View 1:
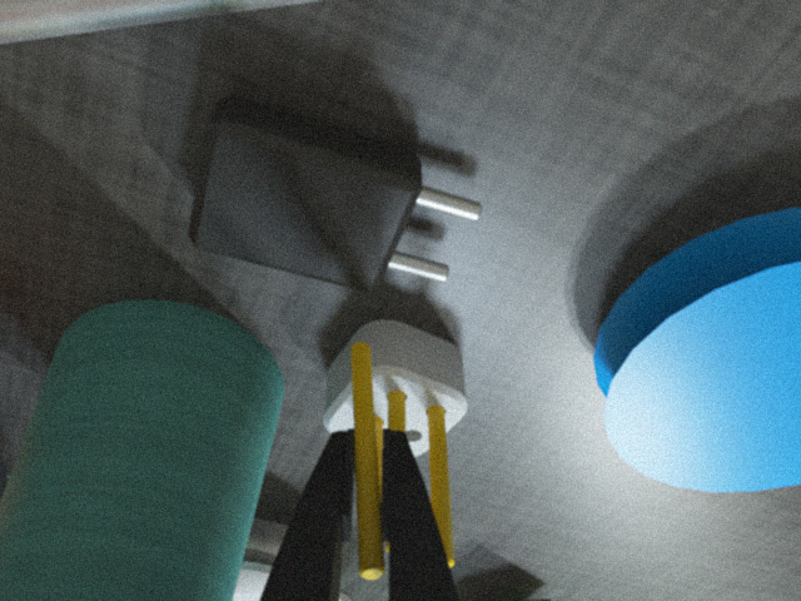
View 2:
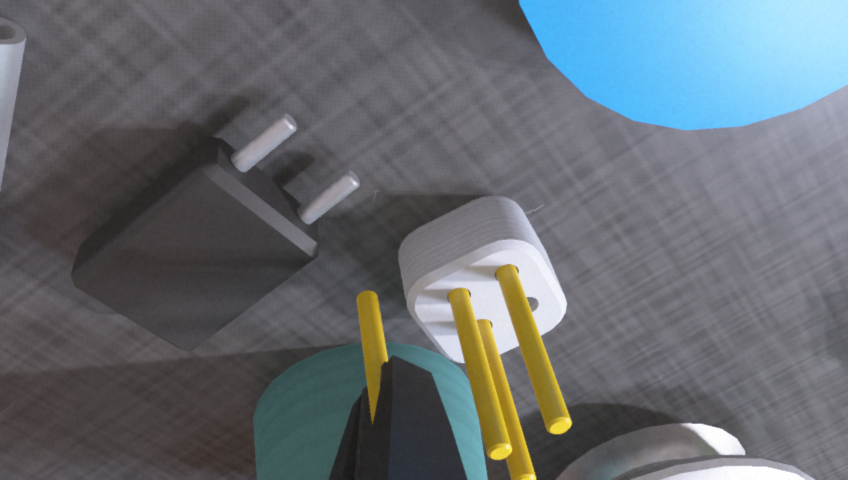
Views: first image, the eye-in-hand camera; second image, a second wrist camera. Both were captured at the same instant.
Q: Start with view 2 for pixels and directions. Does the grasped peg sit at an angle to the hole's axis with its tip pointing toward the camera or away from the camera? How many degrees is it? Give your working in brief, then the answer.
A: If it were straight, the grasped peg would be seen about 43° from end-on
It's seen about 38° from end-on
Its rear end leans 43 - 38 = 5° toward the camera, so its tip points away from the camera
So: 5° away
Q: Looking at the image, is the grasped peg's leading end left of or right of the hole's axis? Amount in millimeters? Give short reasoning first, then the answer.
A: Tip at (366, 297), hole at (527, 305)
Gap along the axis ≈ 0.3 mm
Pushed straight in, it lands at (366, 296)
Its miss has a component of 153.4 px left
Scale that way ≈ 4.39 px/mm
Offset = 153.4 / 4.39 = 34.9 mm
So: 34.9 mm left
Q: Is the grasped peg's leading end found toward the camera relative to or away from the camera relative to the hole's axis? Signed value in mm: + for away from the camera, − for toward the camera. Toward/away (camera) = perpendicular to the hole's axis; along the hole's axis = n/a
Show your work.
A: View 2: tip at (366, 297), hole at (527, 305)
View 1: tip at (360, 347), hole at (412, 435)
Let g be the gap along the axis, d the offset away from view 2's camera, and s the offset to the right in view 2
s ≈ -34.9 mm
In view 2 it looks -13.1 mm out along the axis: 0.73 g + 0.68 d + 0.09 s = -13.1
In view 1 it looks -12.0 mm across the axis (right is positive): -0.75 d + 0.66 s = -12.0
Solving: g = 0.1 mm, d = -14.7 mm
So: -14.7
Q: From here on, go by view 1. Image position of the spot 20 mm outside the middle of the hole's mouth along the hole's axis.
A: (413, 500)
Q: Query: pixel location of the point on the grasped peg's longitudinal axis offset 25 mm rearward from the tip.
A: (364, 428)
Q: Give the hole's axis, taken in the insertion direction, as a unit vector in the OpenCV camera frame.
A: [0.00, -0.68, 0.74]
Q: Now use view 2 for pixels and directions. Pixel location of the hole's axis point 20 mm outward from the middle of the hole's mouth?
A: (550, 370)
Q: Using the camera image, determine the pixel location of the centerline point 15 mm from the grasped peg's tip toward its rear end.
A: (373, 342)
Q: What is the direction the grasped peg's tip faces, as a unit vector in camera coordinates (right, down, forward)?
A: [-0.15, -0.54, 0.83]
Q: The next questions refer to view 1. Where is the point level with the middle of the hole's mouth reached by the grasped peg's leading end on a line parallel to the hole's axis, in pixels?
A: (360, 346)
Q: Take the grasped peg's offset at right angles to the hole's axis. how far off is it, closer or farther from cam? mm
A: closer, 35.5 mm
